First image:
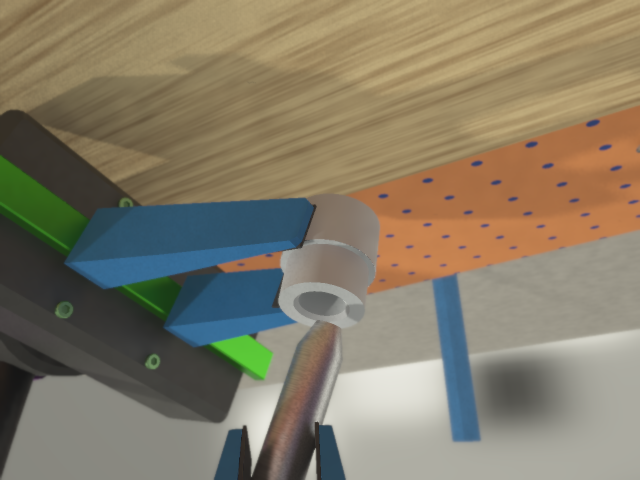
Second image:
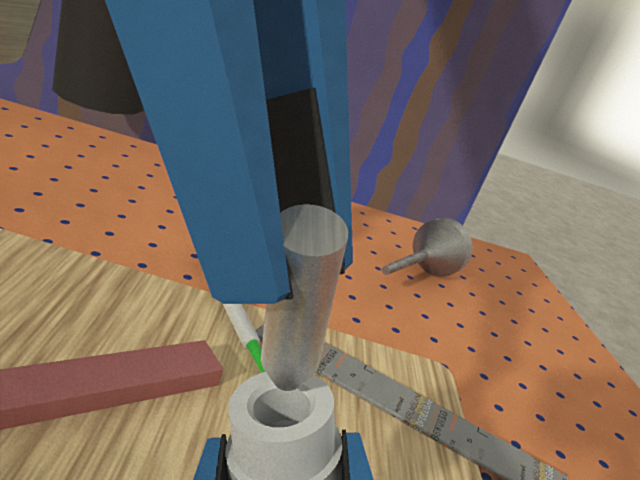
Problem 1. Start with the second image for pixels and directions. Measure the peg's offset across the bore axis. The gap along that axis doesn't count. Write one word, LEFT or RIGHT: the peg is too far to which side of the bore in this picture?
RIGHT
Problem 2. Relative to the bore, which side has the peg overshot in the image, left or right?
Right
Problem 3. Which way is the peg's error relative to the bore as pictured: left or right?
Right
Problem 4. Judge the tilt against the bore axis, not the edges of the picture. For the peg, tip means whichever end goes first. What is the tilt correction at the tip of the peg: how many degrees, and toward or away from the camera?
20° toward the camera
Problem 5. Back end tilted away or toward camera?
toward
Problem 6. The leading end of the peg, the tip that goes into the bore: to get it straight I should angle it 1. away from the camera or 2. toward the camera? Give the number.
2
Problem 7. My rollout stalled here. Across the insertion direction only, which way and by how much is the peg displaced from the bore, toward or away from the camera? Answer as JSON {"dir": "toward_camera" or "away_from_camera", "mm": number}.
{"dir": "away_from_camera", "mm": 1.7}
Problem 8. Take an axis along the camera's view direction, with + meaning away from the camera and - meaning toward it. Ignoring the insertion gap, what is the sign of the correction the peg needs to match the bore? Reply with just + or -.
-
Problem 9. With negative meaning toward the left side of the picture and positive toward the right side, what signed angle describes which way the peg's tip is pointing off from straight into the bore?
-7°
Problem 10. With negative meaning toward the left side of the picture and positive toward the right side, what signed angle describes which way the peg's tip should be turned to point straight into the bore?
+7°
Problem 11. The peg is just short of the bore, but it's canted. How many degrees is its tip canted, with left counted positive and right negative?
+7°
